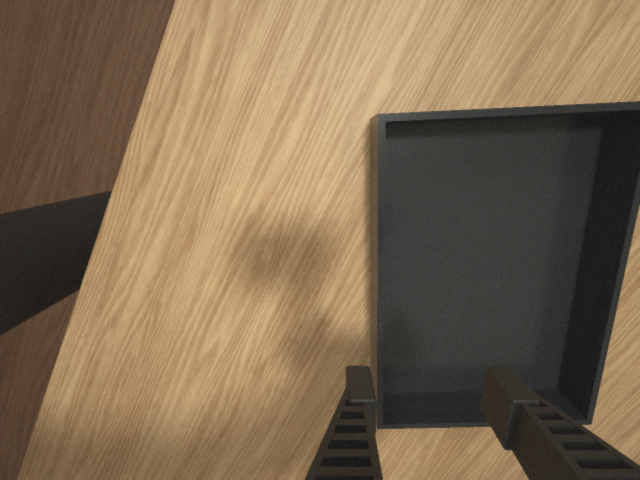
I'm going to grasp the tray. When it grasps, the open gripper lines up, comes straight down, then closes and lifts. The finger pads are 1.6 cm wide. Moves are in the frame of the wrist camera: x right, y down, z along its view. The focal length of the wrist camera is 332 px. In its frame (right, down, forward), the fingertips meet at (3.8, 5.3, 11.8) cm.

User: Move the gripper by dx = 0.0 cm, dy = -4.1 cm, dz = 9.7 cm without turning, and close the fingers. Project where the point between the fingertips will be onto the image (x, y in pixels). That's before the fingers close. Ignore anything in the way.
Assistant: (378, 257)

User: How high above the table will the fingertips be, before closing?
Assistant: 1.3 cm

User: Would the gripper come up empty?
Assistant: No.

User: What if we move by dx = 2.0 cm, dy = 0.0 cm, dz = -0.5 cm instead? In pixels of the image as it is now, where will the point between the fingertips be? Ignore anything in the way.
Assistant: (489, 395)

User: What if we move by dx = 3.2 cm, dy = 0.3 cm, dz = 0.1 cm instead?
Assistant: (515, 394)

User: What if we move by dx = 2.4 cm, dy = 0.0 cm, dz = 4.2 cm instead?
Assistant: (448, 349)

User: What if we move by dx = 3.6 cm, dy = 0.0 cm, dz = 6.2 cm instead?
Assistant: (455, 336)

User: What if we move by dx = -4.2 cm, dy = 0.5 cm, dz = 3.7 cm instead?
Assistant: (311, 363)

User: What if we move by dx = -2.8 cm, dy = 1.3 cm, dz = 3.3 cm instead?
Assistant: (340, 383)

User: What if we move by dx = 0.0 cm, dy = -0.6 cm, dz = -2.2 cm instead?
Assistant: (450, 400)
